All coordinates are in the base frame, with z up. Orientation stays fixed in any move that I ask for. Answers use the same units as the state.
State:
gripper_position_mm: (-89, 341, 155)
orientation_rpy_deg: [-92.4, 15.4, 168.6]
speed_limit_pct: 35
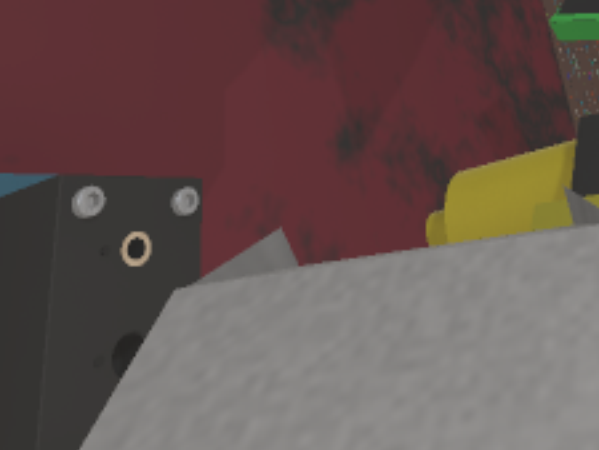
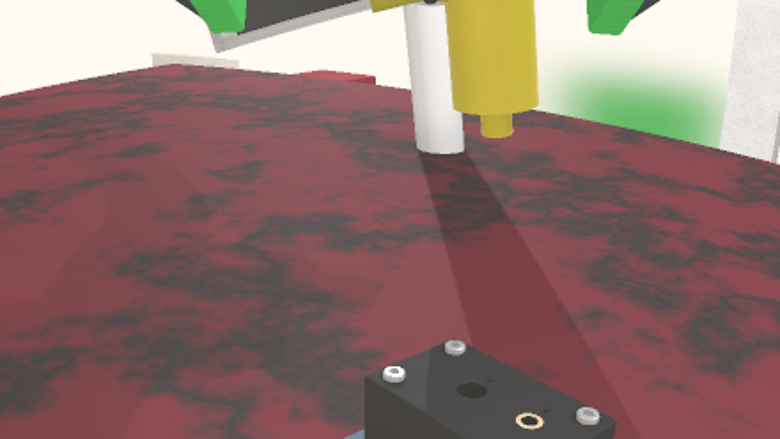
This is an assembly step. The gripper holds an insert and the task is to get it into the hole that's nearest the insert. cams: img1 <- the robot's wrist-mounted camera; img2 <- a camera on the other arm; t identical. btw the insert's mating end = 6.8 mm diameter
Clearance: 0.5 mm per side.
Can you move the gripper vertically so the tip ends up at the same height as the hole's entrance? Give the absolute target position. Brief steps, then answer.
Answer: Now at (-89, 341, 155)
Move by (0, 0, -67)
x: -89 + 0 = -89
y: 341 + 0 = 341
z: 155 - 67 = 88
Final answer: (-89, 341, 88)
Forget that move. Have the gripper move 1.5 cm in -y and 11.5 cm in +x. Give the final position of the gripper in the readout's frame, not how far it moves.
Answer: (26, 326, 155)
